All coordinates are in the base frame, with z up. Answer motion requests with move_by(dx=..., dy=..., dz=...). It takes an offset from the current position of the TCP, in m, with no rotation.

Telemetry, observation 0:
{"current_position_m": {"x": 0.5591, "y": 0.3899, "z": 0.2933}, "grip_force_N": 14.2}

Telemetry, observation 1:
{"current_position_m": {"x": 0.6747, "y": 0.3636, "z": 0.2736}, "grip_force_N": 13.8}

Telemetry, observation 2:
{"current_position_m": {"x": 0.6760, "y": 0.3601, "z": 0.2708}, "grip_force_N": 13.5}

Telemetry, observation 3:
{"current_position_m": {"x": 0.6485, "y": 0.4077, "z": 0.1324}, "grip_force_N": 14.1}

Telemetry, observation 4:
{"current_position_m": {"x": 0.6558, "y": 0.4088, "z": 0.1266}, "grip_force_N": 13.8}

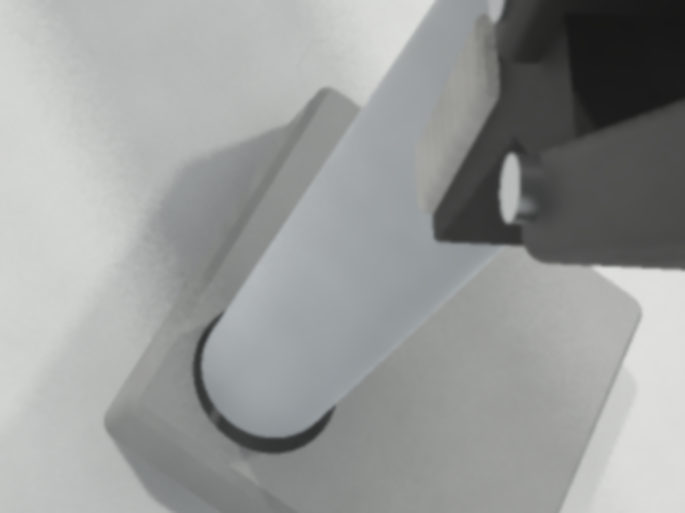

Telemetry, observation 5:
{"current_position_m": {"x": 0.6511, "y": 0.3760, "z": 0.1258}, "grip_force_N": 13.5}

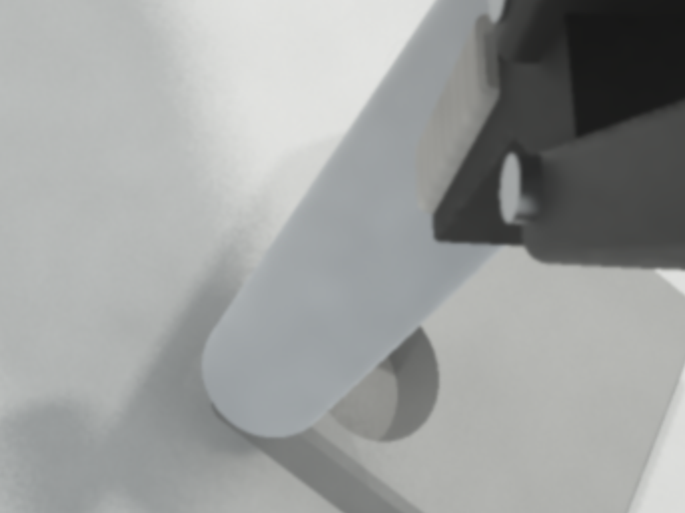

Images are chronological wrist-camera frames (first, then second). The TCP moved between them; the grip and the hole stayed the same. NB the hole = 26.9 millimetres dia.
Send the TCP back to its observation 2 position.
move_by(dx=0.0249, dy=-0.0159, dz=0.1450)
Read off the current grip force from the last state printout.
13.5 N
